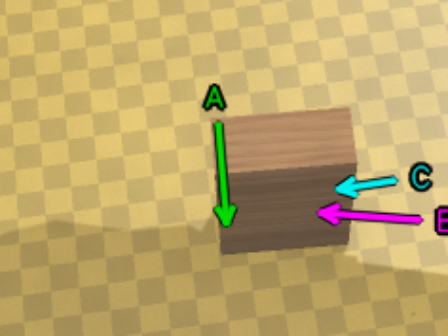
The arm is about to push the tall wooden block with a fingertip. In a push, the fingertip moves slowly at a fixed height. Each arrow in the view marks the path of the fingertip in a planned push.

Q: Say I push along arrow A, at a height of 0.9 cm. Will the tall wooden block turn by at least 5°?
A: Yes.
